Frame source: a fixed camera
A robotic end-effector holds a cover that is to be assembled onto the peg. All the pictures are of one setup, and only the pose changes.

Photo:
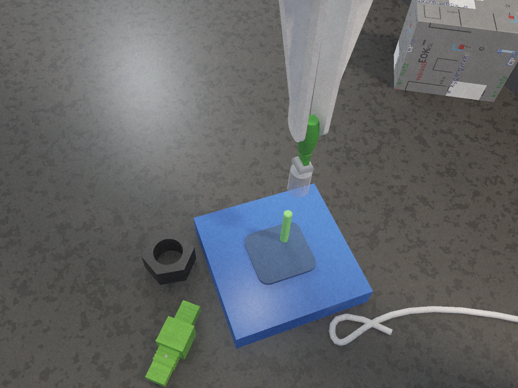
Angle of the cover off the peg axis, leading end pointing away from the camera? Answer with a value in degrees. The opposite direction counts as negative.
-1
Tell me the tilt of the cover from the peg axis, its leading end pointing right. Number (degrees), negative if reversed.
-1
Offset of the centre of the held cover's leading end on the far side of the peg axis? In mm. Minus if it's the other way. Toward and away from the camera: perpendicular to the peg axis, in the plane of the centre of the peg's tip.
4
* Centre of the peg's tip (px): (288, 213)
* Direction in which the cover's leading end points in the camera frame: [-0.05, 0.59, 0.80]

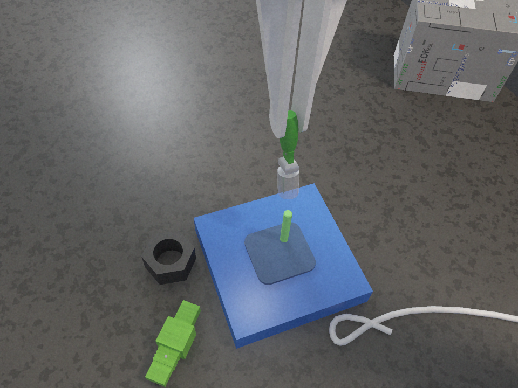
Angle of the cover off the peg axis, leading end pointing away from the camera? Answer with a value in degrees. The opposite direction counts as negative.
-10
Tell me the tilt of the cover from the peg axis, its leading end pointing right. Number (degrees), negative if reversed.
6
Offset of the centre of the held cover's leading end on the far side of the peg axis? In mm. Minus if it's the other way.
6
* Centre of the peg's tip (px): (288, 213)
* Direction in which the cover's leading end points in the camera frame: [0.04, 0.72, 0.69]

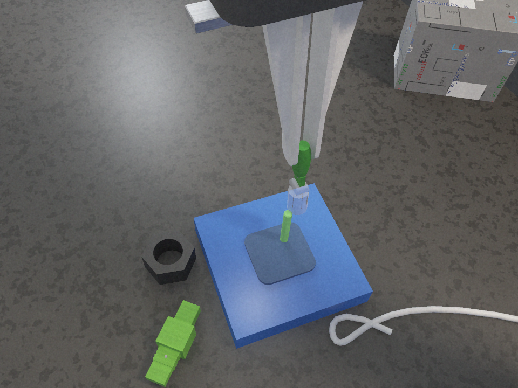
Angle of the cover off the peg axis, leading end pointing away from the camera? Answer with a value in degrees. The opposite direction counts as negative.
-1
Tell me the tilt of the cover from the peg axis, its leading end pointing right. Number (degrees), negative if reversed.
3
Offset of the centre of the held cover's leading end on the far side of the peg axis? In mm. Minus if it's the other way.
7
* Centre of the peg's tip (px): (288, 213)
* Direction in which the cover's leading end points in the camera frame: [0.01, 0.61, 0.80]

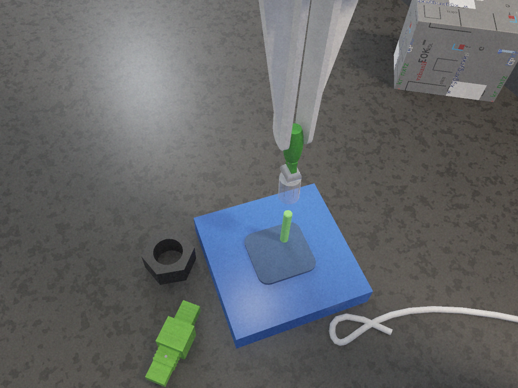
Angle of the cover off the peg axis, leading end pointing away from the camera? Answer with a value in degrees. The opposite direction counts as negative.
-1
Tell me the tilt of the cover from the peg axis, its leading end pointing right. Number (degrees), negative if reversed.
2
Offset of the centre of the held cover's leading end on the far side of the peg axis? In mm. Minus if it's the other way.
0
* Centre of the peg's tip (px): (288, 213)
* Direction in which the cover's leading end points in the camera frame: [0.00, 0.60, 0.80]

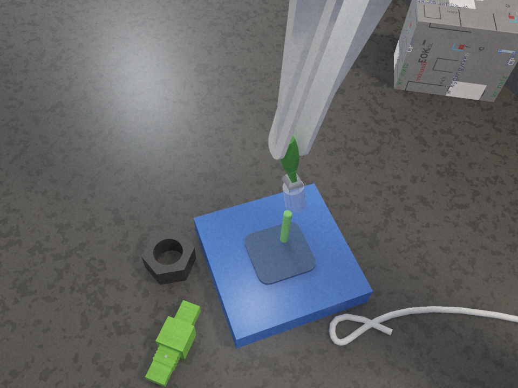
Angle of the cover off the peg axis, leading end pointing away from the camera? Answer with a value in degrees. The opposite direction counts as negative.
-1
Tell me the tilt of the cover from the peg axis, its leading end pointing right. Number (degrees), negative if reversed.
10
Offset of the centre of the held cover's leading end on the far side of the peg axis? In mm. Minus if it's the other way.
1
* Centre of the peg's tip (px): (288, 213)
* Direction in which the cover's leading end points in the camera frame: [0.14, 0.62, 0.77]

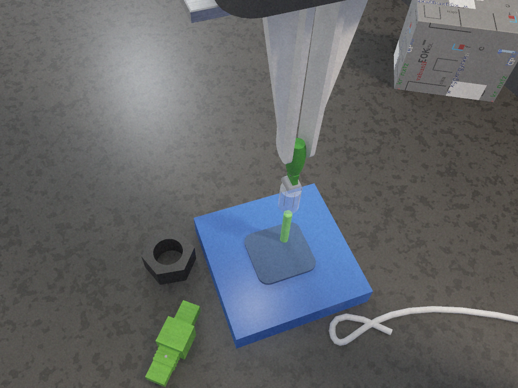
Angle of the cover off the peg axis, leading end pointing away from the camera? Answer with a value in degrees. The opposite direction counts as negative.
0
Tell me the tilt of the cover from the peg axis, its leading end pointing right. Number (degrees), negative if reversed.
0
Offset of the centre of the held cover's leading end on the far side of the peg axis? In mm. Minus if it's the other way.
-1
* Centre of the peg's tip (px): (288, 213)
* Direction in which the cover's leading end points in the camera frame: [-0.04, 0.58, 0.81]

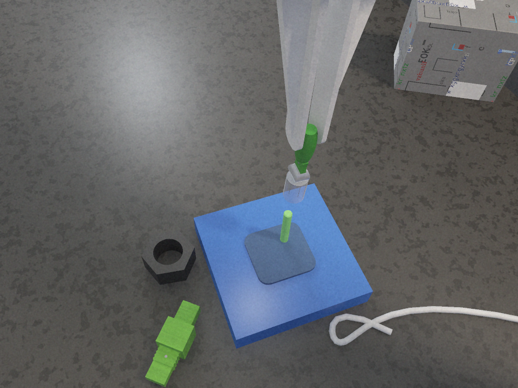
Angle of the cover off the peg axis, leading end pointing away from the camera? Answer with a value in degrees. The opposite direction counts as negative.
0
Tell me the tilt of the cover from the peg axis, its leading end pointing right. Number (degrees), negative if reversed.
-3
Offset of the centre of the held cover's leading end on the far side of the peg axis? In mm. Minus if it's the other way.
-1
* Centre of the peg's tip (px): (288, 213)
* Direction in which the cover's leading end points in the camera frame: [-0.08, 0.57, 0.82]

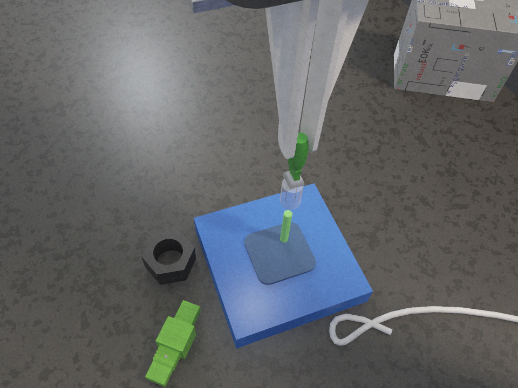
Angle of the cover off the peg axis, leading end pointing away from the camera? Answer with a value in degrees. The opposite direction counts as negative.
0
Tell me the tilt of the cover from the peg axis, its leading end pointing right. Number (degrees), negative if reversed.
0
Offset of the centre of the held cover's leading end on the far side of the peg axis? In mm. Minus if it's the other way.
0
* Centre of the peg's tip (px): (288, 213)
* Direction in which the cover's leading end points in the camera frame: [-0.04, 0.58, 0.81]
